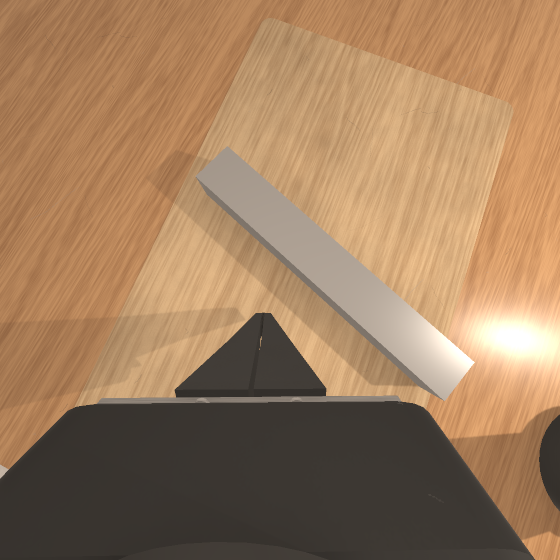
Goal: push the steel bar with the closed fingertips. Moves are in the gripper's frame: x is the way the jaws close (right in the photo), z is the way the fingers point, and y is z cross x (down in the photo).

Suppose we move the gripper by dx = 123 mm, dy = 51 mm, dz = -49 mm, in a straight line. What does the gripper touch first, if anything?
Nothing
